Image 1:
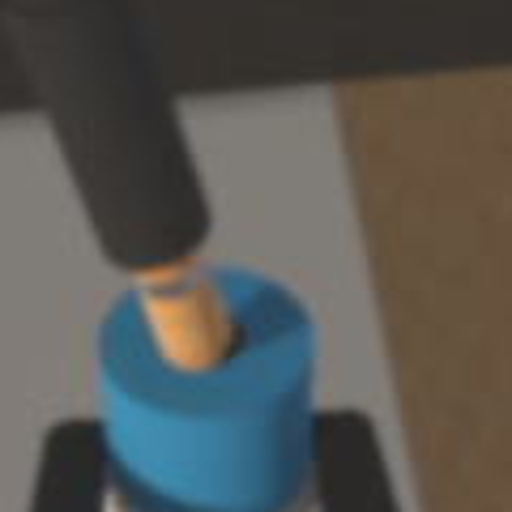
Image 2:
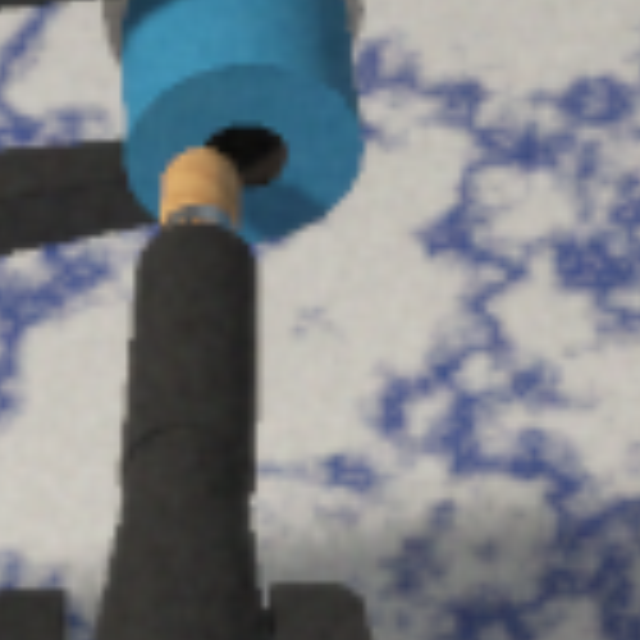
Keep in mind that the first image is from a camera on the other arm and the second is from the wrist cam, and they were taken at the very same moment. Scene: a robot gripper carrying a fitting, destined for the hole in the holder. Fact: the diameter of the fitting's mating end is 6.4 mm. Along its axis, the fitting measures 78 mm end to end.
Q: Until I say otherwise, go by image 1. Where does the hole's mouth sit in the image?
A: (205, 339)
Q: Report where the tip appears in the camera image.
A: (199, 349)
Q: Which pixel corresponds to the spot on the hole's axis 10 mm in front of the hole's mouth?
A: (202, 259)
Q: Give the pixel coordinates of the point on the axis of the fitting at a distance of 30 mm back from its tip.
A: (108, 103)
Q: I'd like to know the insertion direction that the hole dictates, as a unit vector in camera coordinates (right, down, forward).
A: [0.06, 0.68, 0.74]
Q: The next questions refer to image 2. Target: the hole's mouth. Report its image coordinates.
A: (244, 157)
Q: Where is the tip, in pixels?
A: (201, 173)
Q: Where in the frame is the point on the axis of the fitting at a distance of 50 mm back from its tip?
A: (184, 542)
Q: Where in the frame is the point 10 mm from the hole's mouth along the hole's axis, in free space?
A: (250, 239)
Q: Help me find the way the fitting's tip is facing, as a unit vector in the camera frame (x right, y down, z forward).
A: [0.05, -0.63, 0.77]
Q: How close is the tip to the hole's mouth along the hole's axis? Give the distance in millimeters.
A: 2 mm
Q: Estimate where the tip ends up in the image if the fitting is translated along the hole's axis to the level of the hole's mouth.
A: (200, 154)
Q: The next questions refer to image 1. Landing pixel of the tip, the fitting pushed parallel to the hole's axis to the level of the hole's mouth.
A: (200, 368)
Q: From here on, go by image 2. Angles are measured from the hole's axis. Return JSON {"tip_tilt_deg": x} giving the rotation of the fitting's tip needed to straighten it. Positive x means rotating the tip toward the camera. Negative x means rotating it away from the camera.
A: {"tip_tilt_deg": 12}
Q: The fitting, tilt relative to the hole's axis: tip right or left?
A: right
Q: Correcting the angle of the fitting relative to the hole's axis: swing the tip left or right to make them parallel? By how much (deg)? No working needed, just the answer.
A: left, 3°
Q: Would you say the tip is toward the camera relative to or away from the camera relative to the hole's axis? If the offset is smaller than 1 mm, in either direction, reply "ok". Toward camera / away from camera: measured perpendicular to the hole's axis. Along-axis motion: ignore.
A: ok
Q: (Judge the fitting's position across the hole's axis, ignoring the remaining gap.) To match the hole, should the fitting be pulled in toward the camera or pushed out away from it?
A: Pushed out
